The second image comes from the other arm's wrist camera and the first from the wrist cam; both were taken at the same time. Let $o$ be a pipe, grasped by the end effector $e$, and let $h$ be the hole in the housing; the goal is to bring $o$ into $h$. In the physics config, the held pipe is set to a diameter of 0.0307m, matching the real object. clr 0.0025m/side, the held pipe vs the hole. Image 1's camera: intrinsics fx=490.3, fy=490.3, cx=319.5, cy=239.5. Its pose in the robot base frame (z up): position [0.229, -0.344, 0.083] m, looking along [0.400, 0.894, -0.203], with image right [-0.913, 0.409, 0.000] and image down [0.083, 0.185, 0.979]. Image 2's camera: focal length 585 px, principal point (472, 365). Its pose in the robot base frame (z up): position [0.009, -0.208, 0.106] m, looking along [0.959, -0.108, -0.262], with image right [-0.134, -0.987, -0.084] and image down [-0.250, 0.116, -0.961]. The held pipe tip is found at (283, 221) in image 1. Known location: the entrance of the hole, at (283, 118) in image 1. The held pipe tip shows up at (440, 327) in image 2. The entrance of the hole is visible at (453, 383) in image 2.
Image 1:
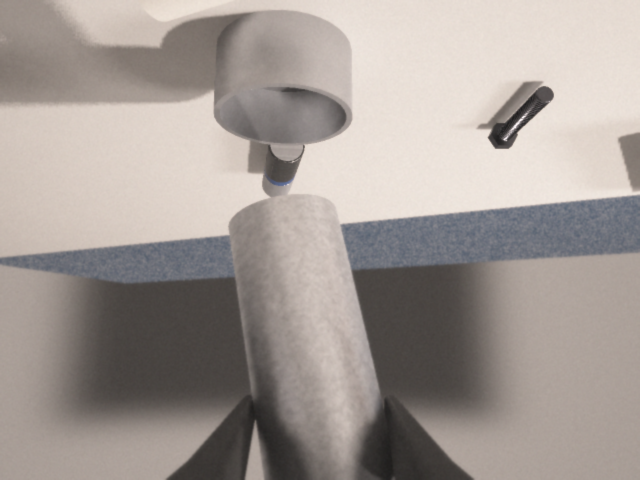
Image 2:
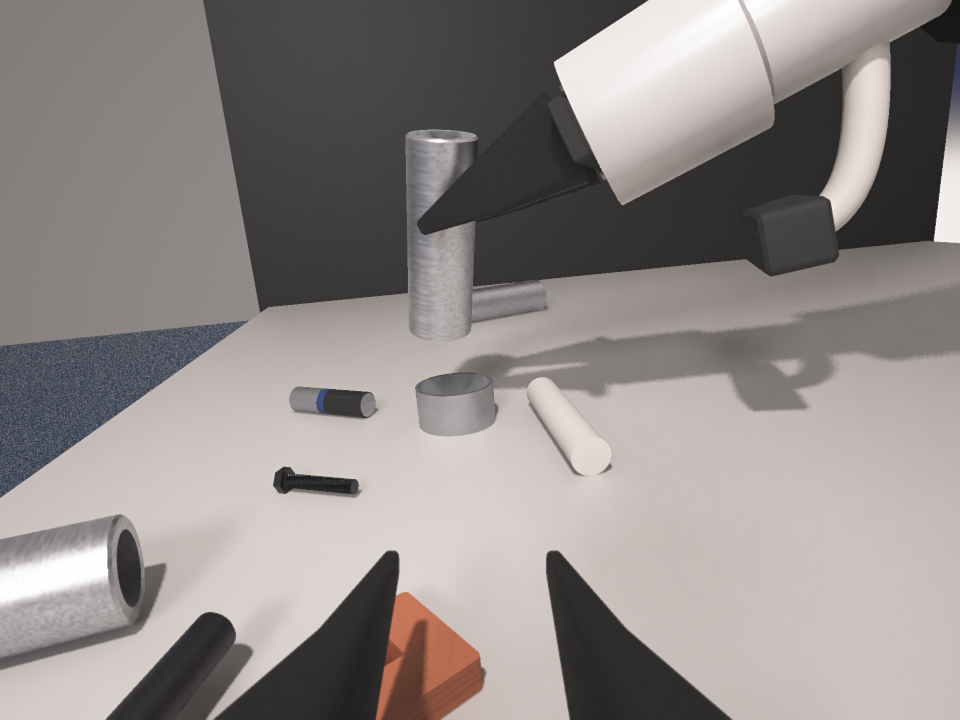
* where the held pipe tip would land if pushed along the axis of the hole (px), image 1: (284, 125)
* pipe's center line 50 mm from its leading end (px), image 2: (441, 227)
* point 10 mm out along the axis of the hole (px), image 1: (283, 151)
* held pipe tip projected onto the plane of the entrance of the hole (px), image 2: (445, 383)

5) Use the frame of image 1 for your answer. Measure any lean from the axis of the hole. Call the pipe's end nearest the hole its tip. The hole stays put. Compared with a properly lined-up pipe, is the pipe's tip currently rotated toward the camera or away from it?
The tip is rotated 12° away from the camera.

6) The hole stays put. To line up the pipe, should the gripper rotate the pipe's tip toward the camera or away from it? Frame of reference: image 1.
Rotate the tip 12° toward the camera.
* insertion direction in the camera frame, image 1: [0.00, -0.98, 0.20]

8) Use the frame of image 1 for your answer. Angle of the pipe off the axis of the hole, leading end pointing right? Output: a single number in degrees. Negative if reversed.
-10

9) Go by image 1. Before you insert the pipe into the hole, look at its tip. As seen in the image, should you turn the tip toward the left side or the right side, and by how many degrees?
The right side, 10 degrees

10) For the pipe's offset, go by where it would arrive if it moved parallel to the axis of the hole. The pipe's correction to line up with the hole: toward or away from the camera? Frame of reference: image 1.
Toward

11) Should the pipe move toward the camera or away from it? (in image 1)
toward
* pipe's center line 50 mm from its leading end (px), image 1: (317, 404)
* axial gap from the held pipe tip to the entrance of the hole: 29.0 mm
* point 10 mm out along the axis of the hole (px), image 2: (452, 364)
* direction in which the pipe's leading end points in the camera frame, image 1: [-0.20, -0.91, 0.37]

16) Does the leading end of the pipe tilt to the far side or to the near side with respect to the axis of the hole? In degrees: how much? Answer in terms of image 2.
far side, 14°
